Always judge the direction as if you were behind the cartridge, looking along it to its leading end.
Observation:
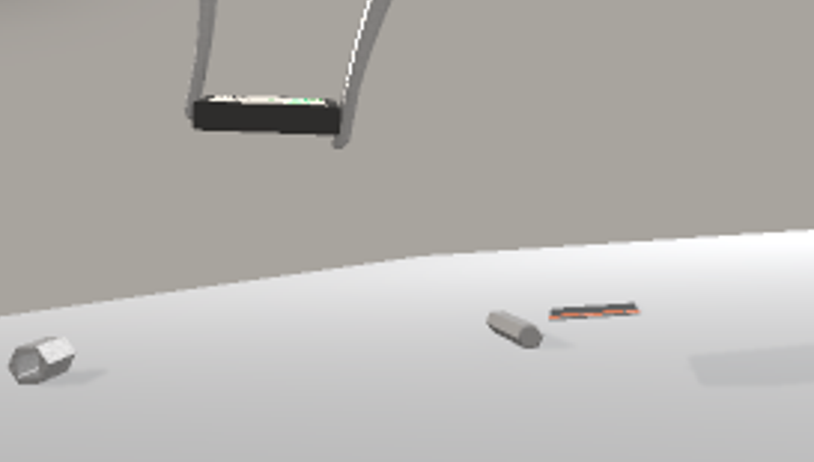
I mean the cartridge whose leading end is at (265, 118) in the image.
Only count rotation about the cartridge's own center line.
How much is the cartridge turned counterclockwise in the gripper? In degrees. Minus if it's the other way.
-9
